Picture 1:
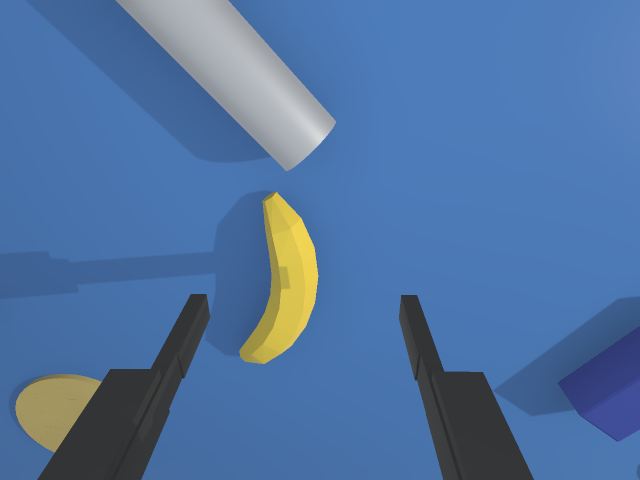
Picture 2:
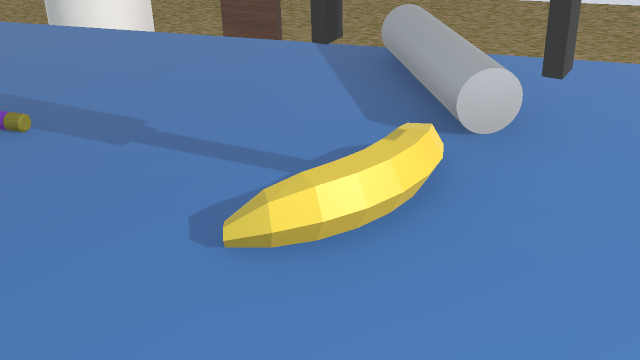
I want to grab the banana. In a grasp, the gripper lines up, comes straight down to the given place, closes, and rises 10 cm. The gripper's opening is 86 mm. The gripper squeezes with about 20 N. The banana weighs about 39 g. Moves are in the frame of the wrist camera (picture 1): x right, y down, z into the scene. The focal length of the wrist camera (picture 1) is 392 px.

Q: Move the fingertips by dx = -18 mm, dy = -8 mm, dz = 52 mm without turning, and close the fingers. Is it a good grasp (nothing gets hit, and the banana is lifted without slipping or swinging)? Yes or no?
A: Yes

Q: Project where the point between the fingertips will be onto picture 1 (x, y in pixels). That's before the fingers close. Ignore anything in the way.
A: [276, 276]

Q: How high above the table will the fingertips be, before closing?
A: 5 mm
